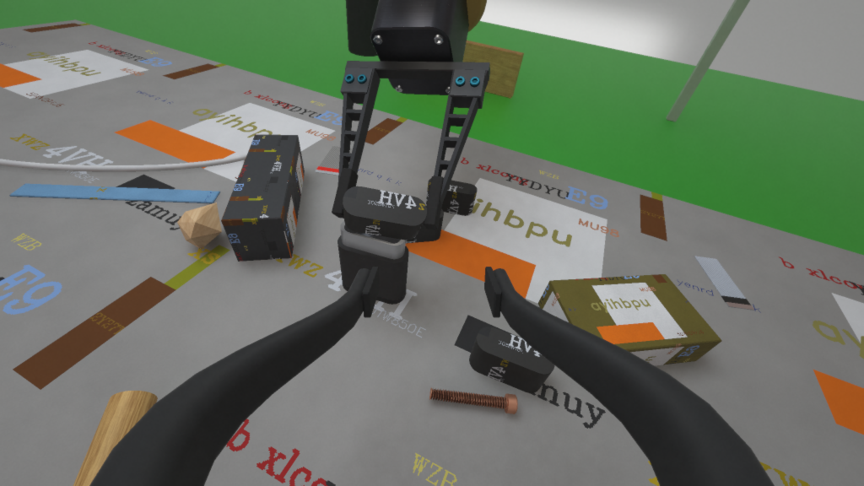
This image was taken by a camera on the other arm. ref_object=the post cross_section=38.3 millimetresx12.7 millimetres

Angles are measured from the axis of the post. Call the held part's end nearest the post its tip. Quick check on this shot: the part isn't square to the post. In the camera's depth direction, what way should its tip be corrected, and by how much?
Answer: Toward the camera, 29°
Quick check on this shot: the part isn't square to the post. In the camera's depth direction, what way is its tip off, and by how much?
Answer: Away from the camera, 29°
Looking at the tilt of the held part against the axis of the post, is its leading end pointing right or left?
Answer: left
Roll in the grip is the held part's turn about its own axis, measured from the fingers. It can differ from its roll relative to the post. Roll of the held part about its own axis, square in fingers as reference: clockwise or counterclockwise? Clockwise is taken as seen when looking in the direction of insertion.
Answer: counterclockwise
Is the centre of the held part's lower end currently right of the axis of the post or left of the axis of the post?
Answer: right
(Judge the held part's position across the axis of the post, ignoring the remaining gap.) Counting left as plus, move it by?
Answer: 5 mm
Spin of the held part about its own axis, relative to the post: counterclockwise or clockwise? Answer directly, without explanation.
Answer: counterclockwise
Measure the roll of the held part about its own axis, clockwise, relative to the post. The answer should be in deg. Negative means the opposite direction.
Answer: -15
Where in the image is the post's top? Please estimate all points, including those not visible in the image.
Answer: (372, 231)
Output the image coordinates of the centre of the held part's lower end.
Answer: (382, 222)
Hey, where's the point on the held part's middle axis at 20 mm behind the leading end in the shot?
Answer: (385, 208)
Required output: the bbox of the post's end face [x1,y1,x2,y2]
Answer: [340, 218, 405, 245]
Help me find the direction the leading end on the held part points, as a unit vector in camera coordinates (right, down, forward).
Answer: [-0.21, 0.30, 0.93]
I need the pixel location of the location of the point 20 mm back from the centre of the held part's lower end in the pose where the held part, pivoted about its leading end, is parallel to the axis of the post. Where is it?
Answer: (382, 193)
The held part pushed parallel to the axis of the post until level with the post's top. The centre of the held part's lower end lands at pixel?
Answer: (382, 230)
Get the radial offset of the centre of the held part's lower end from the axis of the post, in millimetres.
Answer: 5 mm
